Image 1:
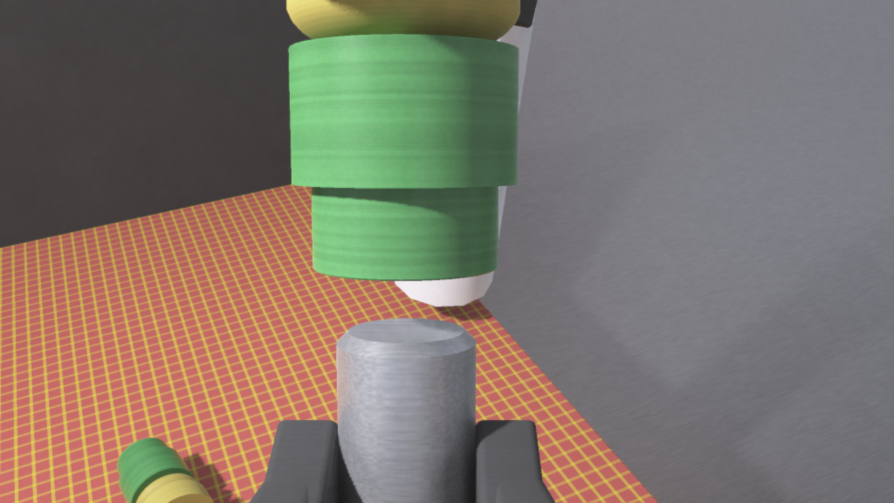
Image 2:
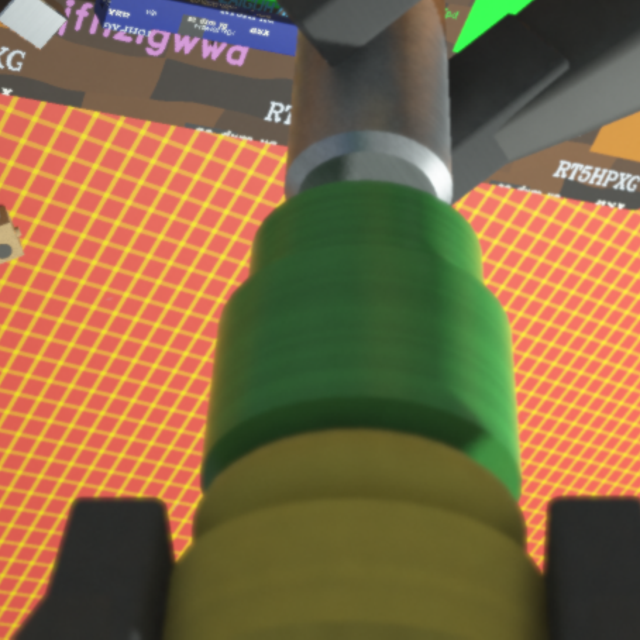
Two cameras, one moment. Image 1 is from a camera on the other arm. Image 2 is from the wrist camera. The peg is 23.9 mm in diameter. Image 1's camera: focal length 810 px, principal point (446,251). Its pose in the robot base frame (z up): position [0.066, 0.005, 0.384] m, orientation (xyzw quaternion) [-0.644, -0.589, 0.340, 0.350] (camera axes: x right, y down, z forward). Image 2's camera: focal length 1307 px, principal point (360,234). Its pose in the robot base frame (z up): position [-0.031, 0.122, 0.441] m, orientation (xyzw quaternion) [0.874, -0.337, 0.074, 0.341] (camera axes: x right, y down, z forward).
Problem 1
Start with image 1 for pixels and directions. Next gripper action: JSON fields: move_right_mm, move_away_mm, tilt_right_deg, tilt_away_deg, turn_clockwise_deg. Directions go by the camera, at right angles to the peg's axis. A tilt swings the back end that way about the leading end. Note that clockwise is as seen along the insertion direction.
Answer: {"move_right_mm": 0.0, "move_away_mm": 0.0, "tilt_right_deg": 0, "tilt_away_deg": 0, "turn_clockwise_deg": 0}
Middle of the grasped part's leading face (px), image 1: (406,267)
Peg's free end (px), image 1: (406,329)
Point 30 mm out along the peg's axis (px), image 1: (405,153)
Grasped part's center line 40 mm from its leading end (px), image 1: (404,25)
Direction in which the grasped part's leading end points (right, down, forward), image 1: [0.00, 0.99, 0.12]
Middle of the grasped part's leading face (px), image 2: (366,260)
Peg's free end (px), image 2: (367,202)
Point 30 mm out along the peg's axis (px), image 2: (363,374)
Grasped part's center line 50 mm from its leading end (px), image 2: (357,601)
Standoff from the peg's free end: 10.8 mm
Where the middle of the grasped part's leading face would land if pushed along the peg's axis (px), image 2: (367,202)
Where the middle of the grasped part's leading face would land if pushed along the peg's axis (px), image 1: (406,329)
